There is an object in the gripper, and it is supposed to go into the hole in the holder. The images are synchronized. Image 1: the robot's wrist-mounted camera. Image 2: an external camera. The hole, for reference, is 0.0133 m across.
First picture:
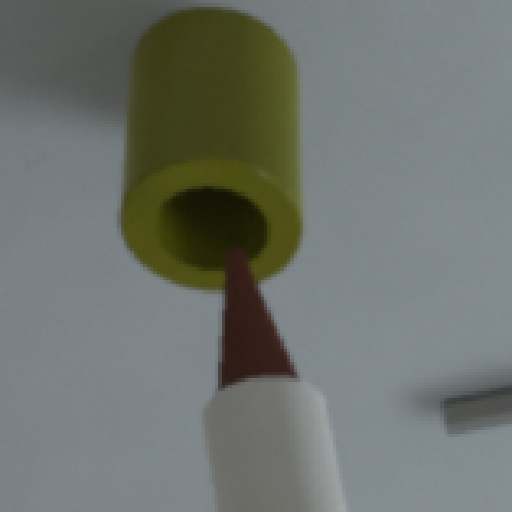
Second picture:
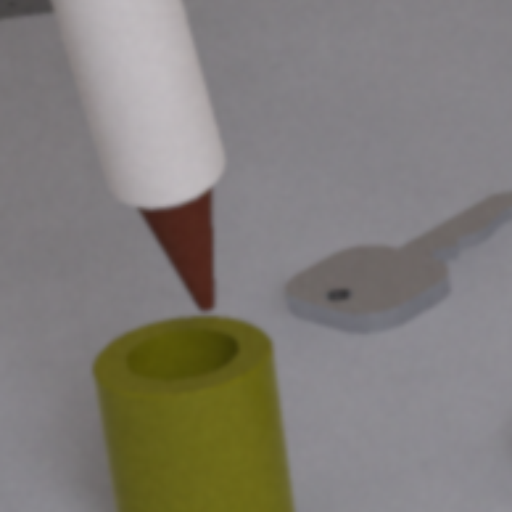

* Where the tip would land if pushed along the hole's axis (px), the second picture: [213, 354]
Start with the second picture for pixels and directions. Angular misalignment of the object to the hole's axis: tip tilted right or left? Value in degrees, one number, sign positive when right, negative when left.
6
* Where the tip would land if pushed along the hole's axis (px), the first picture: [235, 213]
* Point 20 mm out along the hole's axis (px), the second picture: [159, 199]
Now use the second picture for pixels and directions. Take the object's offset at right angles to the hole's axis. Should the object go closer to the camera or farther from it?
Farther
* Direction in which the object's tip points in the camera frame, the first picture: [-0.20, -0.92, 0.33]
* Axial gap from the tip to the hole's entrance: 6.3 mm
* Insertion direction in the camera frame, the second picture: [0.05, 0.90, 0.44]
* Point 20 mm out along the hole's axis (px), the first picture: [208, 360]
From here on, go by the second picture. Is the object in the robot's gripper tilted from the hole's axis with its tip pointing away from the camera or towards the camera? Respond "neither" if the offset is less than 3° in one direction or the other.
Away
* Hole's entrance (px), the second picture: [182, 354]
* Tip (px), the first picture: [234, 253]
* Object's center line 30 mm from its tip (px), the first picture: [277, 492]
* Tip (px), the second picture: [206, 306]
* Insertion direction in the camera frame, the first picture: [-0.07, -0.85, 0.53]
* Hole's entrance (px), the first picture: [212, 230]
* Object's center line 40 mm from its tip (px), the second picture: [124, 26]
